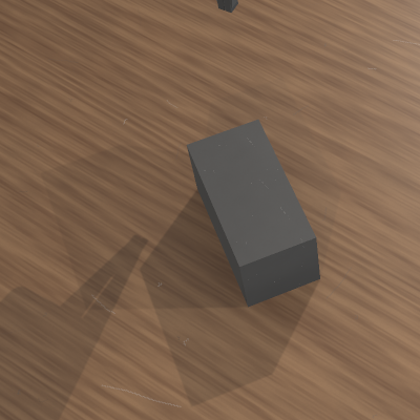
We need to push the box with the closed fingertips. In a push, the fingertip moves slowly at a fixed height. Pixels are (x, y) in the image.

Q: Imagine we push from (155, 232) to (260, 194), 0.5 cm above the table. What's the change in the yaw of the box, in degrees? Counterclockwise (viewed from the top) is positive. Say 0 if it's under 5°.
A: -46
